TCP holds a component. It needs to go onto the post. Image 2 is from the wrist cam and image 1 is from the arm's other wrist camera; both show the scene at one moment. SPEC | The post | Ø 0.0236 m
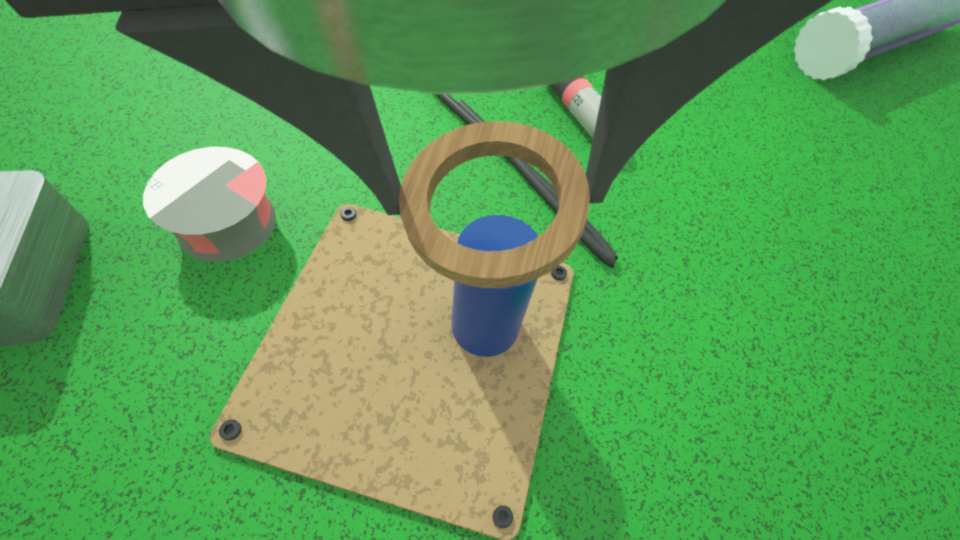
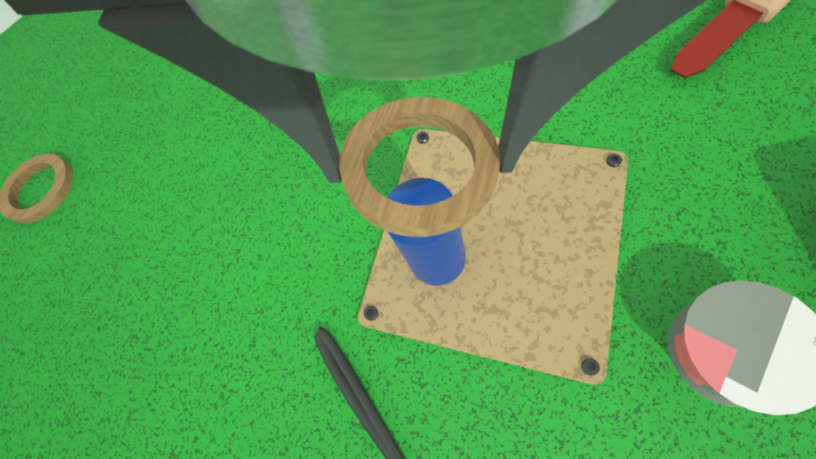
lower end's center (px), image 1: (494, 206)
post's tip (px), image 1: (500, 250)
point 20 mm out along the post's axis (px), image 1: (510, 201)
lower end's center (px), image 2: (419, 168)
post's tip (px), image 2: (418, 210)
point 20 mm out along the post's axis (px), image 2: (406, 179)
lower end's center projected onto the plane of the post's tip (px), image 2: (430, 202)
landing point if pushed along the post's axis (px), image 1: (485, 256)
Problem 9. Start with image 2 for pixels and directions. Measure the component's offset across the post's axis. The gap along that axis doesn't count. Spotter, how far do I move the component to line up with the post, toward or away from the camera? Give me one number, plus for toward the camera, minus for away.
+1 mm
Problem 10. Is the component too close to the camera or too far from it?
Too far
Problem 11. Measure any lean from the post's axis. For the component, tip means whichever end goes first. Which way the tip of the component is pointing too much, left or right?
It points too much to the left.
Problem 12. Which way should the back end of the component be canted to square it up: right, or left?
It should be canted left.
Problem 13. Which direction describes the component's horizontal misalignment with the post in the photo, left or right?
Right
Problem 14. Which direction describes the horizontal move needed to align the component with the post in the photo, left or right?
Left
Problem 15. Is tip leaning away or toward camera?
toward
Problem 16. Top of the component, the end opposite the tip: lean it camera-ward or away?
Camera-ward
